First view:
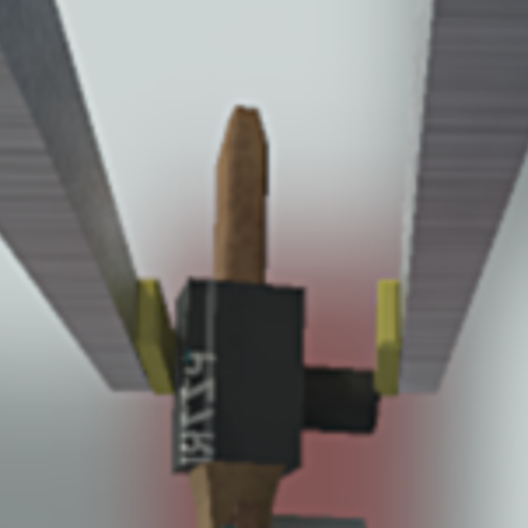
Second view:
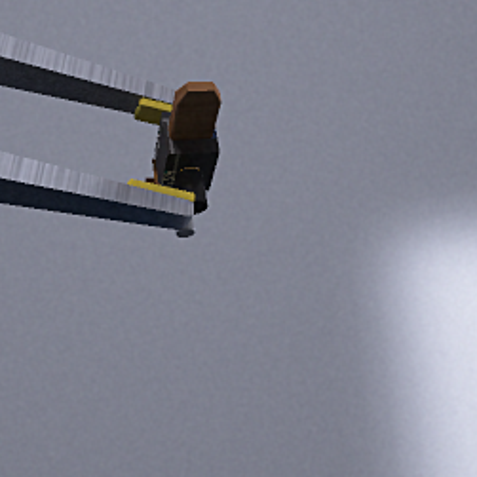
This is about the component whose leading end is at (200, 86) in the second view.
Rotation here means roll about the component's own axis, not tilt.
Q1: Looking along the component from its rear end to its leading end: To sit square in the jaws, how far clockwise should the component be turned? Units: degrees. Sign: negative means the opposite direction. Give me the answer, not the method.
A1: -12
